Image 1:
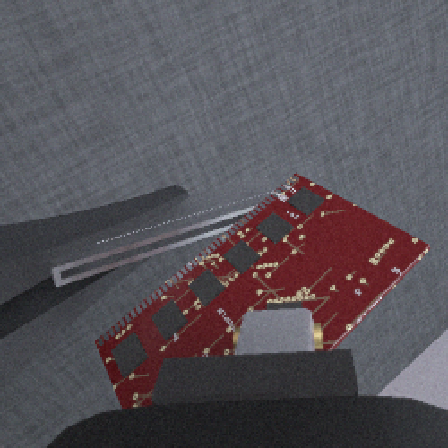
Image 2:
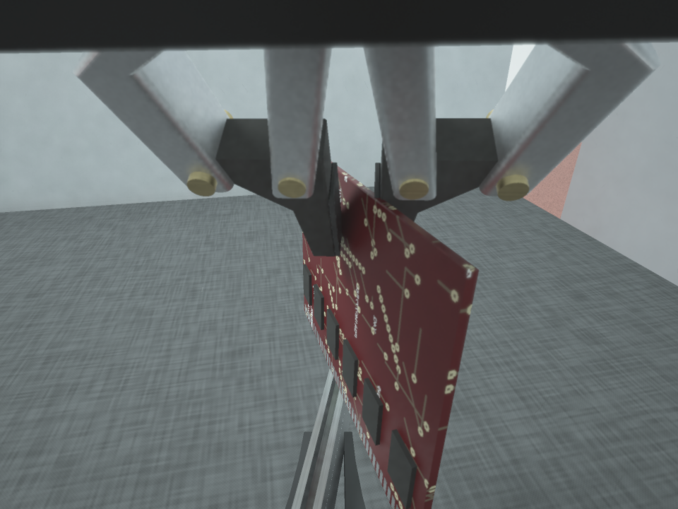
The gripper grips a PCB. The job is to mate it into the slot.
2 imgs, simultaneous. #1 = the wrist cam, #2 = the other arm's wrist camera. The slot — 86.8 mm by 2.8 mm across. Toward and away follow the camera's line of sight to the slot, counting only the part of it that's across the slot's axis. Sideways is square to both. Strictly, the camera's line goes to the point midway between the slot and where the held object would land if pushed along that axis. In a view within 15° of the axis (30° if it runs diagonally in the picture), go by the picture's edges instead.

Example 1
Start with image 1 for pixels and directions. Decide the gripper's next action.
Tilt the PCB's tail end 3 degrees toward the top of the picture, pivoting on its leading end. Turn it 27 degrees clockwise, as seen from its tail end. Move the PCB 3 mm toward the top of the picture and 3 mm nearer to the camera. Then guide it straight in.

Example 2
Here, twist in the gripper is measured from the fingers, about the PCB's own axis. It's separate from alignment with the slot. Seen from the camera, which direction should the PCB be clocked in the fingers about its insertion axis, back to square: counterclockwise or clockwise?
clockwise

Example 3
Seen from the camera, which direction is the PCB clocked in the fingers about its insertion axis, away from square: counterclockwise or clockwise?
counterclockwise
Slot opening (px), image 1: [195, 232]
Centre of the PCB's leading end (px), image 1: [205, 250]
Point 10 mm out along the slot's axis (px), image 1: [209, 244]
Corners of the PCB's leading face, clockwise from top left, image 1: [99, 336], [291, 175], [293, 179], [103, 338]
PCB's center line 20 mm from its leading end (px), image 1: [233, 280]
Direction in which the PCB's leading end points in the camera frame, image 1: [-0.57, -0.30, 0.76]
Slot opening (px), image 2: [329, 409]
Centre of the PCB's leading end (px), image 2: [343, 393]
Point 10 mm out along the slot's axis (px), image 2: [329, 382]
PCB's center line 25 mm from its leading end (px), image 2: [346, 319]
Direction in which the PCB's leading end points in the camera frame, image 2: [-0.02, 0.89, 0.45]
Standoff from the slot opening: 7 mm
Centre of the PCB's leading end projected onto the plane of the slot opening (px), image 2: [343, 411]
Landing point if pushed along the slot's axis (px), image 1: [196, 243]

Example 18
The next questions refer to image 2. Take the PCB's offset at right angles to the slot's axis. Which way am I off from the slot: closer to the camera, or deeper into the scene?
Closer to the camera.
